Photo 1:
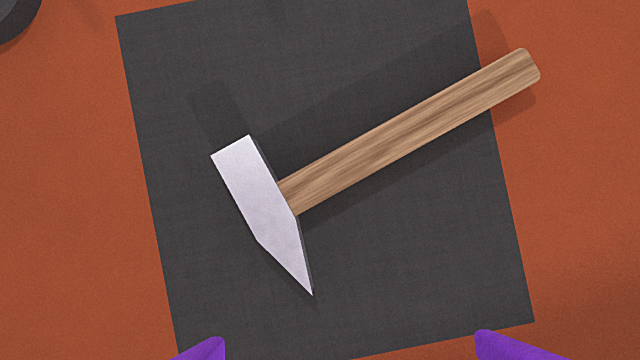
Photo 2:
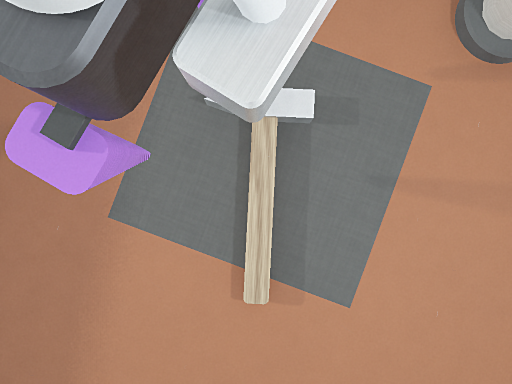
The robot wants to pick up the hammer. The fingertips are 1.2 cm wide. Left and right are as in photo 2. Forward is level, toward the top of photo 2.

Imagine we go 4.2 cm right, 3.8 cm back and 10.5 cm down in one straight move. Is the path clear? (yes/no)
no
